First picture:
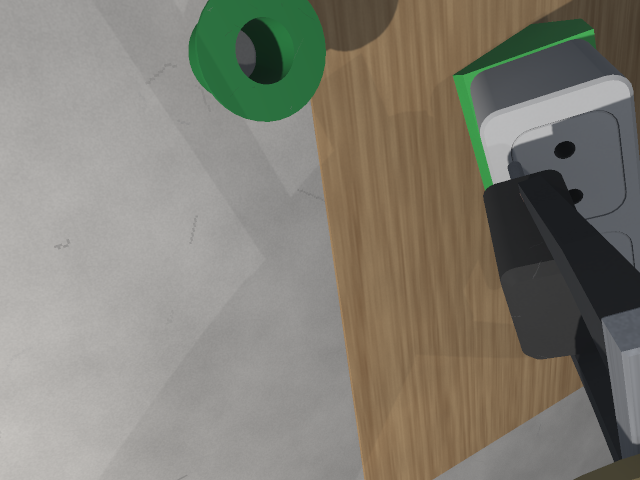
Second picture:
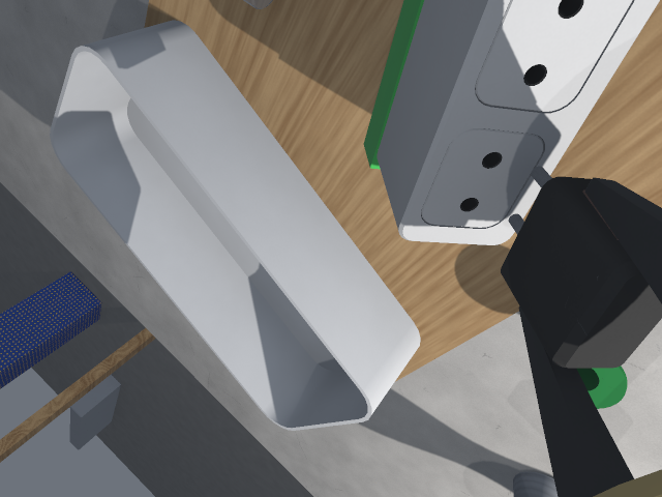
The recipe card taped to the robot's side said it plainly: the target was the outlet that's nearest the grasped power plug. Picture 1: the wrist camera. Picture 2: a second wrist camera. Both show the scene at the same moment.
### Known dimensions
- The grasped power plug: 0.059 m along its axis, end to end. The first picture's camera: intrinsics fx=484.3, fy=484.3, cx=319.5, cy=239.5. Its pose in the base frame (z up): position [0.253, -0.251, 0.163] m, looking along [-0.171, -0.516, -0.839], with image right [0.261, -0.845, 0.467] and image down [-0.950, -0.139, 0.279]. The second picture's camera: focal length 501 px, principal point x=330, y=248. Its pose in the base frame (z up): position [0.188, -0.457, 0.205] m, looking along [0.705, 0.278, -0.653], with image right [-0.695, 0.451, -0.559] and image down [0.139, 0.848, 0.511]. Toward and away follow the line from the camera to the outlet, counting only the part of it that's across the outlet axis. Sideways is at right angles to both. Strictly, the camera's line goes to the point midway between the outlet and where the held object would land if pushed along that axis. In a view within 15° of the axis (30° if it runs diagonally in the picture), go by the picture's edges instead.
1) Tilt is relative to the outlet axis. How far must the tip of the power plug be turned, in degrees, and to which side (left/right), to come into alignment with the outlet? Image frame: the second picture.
5 degrees, right
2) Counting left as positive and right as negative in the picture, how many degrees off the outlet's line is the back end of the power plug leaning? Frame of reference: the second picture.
-5°
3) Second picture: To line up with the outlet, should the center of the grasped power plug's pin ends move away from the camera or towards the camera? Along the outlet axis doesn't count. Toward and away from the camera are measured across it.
Towards
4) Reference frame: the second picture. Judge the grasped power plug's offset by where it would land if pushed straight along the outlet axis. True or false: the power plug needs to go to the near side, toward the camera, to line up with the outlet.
True
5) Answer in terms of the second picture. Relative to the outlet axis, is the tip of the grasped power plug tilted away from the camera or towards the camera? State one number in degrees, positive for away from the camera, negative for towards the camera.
5
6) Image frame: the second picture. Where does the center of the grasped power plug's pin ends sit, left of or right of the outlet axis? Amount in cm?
Right, 1.07 cm
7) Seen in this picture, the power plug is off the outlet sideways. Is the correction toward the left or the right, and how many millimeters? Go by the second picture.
Toward the left, 10.7 mm
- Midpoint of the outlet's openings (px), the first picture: x=569, y=174
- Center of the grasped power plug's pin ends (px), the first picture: x=519, y=187
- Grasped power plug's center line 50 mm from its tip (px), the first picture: x=551, y=294
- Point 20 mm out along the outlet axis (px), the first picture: x=584, y=204
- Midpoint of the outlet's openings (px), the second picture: x=480, y=183
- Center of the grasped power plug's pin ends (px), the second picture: x=524, y=195
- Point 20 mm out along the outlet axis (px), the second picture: x=500, y=224
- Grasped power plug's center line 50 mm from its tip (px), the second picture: x=606, y=301
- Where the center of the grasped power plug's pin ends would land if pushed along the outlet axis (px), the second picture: x=522, y=190
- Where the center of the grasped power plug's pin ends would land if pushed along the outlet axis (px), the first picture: x=518, y=183
